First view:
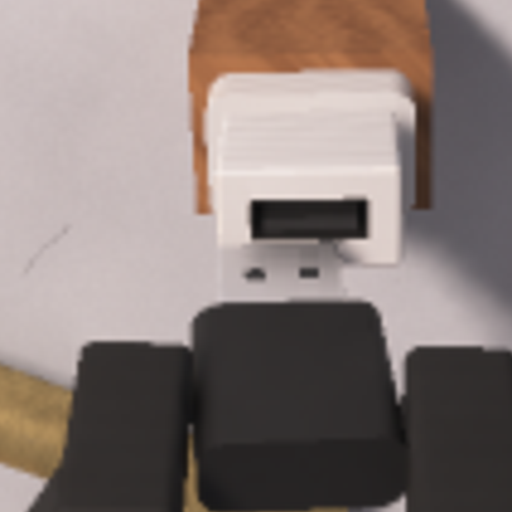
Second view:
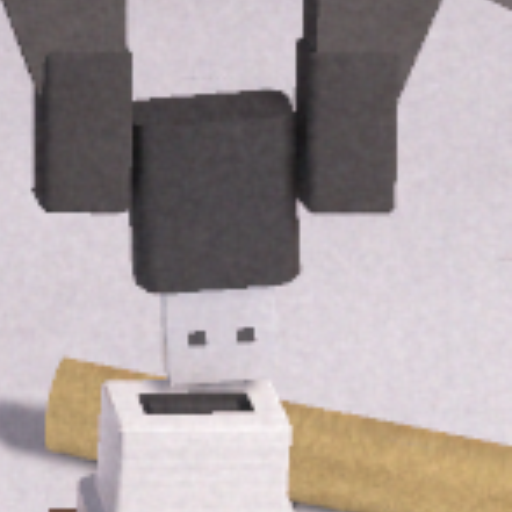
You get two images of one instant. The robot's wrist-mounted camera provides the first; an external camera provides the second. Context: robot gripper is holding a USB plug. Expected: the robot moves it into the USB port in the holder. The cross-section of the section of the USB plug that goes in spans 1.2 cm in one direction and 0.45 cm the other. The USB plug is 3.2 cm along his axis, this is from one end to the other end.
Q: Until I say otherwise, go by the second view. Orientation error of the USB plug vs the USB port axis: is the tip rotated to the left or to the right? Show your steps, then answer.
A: Tip at (220, 373)
30 mm back along its center line: (209, 127)
If it were straight, that would be at (237, 126)
The difference has a component of 27.4 px to the left
At about 9.46 px/mm, that's 27.4 / 9.46 = 2.9 mm
Its rear end leans asin(2.9 / 30) = 6° that way, so its tip points to the right
Answer: Right
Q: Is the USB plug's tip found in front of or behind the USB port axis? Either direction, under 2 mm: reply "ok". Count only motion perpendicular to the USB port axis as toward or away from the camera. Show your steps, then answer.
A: The second view: tip at (220, 373), USB port at (195, 403)
The first view: tip at (277, 262), USB port at (309, 220)
Let g be the gap along the axis, d the offset away from the second view's camera, and s the offset to the right in the second view
s ≈ 2.4 mm
In the second view it looks 3.5 mm out along the axis: 0.88 g + 0.47 d = 3.5
In the first view it looks 4.2 mm out along the axis: 0.51 g + 0.85 d - 0.15 s = 4.2
Solving: g = 1.6 mm, d = 4.4 mm
Answer: Behind
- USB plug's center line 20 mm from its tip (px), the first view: (292, 383)
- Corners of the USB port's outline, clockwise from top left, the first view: (248, 200), (369, 198), (370, 239), (250, 242)
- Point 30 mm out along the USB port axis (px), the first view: (304, 407)
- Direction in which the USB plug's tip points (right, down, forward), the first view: [-0.09, -0.32, 0.94]
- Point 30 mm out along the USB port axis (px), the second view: (212, 155)
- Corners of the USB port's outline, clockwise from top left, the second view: (135, 393), (247, 392), (256, 413), (144, 414)
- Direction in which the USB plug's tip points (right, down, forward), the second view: [0.11, 0.94, 0.32]
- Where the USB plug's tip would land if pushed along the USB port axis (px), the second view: (219, 386)
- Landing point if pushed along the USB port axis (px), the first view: (278, 253)
